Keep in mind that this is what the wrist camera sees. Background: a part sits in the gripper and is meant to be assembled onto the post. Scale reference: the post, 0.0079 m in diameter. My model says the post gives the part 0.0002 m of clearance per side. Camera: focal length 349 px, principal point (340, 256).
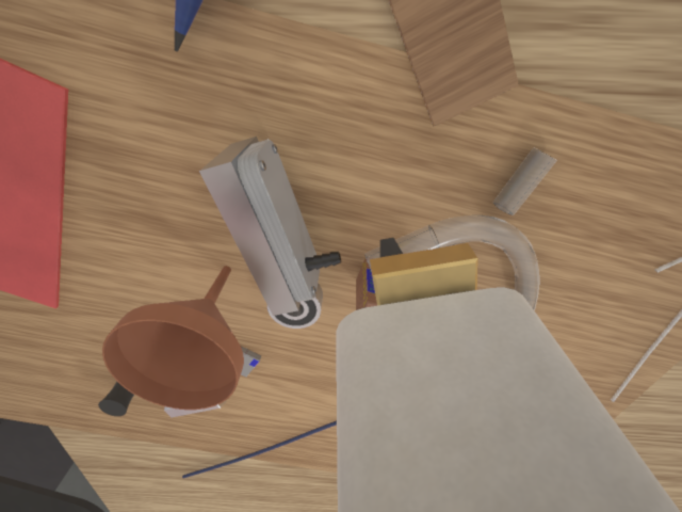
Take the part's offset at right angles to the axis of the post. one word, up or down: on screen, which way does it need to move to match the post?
up

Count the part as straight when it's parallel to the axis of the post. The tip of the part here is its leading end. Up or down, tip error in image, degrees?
Down 12°

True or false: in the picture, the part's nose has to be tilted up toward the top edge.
True

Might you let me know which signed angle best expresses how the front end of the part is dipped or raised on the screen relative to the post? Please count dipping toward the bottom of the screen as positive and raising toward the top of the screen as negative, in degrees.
+12°

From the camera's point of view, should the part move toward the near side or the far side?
Toward the far side.

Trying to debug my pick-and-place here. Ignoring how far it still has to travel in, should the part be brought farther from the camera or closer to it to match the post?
Farther
